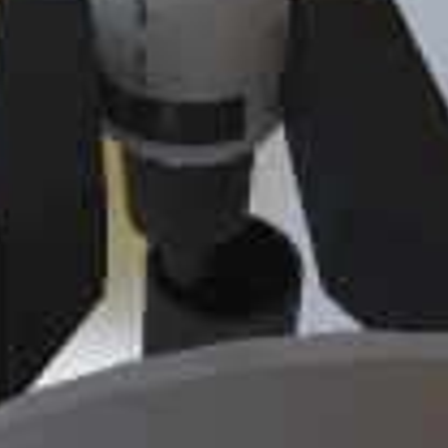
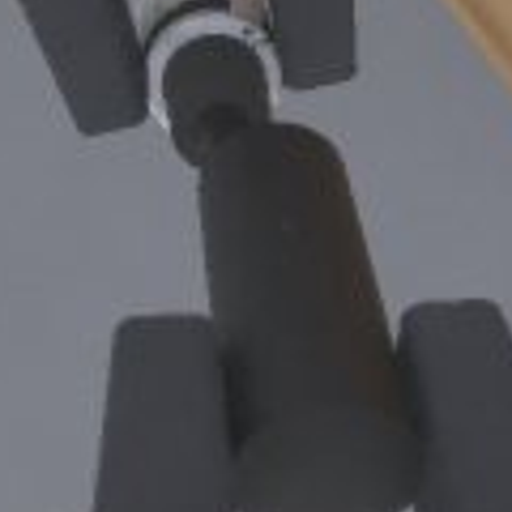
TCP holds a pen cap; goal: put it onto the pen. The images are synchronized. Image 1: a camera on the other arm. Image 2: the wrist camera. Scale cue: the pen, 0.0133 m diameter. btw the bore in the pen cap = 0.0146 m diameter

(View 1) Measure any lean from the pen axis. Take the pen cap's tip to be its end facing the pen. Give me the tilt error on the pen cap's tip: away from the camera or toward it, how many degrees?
Toward the camera, 3°
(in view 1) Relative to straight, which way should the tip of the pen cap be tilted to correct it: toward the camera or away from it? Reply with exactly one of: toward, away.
away
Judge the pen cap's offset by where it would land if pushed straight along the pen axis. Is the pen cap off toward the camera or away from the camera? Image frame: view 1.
away from the camera
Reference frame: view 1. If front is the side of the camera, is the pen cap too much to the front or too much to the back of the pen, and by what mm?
Too much to the back, 3.6 mm.
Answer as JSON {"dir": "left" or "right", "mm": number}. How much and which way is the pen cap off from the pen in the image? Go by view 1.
{"dir": "right", "mm": 3.8}
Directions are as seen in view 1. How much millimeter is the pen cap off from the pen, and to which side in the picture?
3.8 mm to the right
